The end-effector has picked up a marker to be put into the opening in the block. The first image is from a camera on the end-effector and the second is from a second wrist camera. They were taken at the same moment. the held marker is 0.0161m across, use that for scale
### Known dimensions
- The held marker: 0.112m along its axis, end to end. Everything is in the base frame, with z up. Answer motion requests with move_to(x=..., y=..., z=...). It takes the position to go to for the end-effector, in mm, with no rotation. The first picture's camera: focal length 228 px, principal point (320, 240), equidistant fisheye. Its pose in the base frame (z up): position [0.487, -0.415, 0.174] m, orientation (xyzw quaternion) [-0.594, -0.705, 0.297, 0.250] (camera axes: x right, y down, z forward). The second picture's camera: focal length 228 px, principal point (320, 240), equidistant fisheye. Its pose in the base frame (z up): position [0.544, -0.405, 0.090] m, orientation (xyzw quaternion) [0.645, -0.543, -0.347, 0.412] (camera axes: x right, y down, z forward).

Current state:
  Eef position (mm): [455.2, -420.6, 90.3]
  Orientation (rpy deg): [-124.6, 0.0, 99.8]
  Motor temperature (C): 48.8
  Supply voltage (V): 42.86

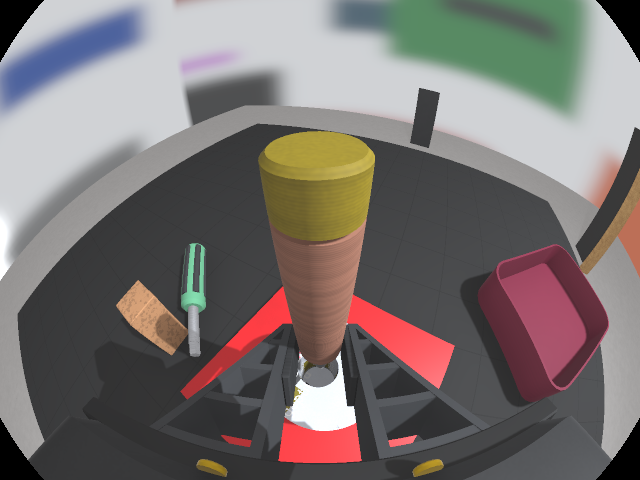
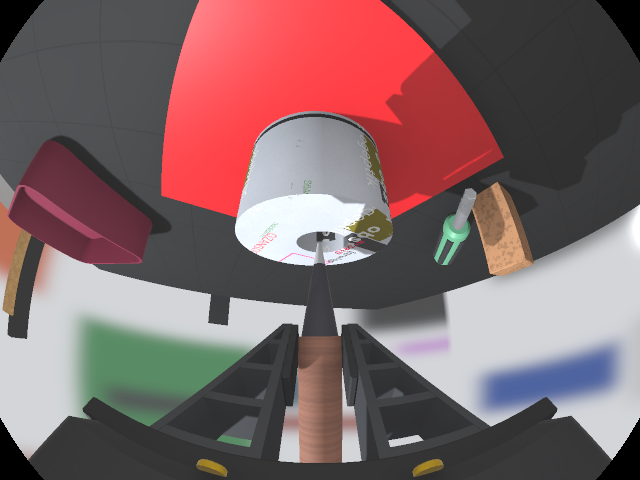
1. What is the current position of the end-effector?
[455.2, -420.6, 90.3]

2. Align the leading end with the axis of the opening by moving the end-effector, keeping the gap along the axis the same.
move_to(x=455.5, y=-421.8, z=90.3)

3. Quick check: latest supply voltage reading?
42.86 V
